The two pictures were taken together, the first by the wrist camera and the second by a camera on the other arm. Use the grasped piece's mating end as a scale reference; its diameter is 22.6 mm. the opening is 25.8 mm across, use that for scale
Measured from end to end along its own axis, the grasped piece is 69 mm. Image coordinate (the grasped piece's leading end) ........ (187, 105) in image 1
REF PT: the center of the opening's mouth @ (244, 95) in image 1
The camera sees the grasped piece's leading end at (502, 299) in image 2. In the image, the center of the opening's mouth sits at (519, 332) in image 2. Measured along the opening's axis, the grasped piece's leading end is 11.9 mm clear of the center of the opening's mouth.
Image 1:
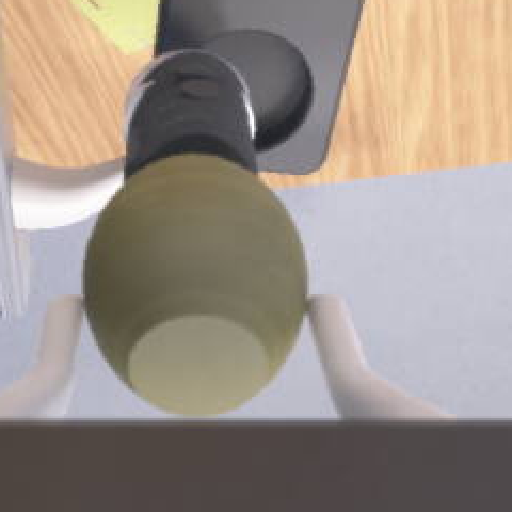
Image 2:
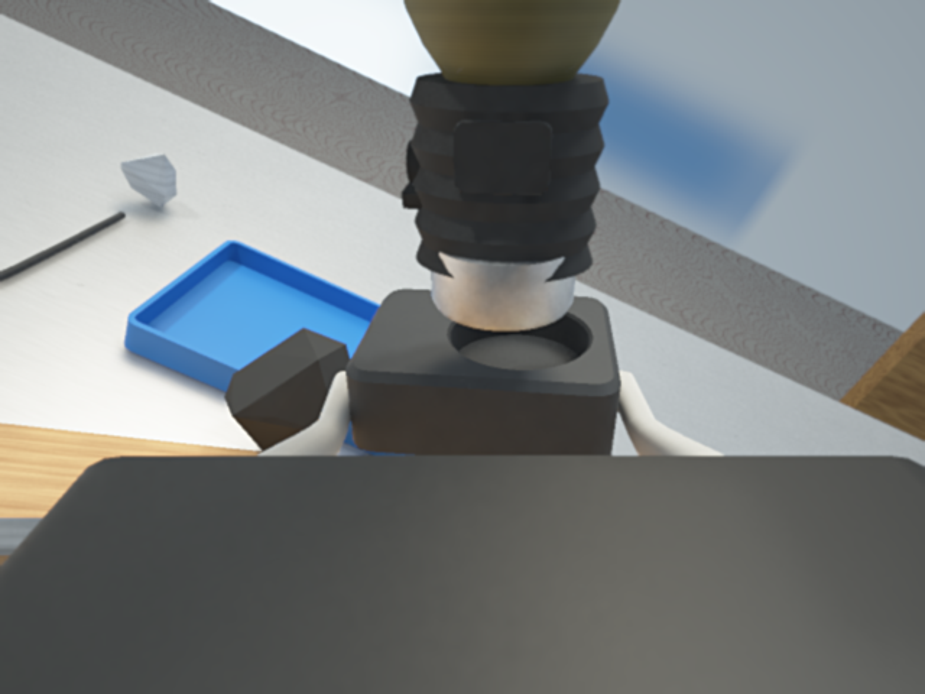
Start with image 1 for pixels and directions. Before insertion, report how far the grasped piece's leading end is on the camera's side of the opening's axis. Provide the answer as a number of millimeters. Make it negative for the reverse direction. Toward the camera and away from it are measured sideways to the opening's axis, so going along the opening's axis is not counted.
5.4
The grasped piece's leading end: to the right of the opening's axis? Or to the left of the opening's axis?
Left
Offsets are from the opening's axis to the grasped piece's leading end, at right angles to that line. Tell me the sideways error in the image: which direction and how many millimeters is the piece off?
Left, 10.7 mm
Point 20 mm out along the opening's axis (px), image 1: (252, 146)
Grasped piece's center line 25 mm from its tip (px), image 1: (190, 178)
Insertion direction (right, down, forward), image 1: [0.01, -0.61, 0.79]
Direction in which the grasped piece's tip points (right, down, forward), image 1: [0.01, -0.61, 0.79]
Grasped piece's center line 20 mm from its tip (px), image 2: (505, 174)
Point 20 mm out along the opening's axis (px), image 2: (523, 228)
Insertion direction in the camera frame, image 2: [0.01, 0.87, 0.48]
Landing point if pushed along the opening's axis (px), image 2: (500, 363)
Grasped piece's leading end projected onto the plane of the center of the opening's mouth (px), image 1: (186, 76)
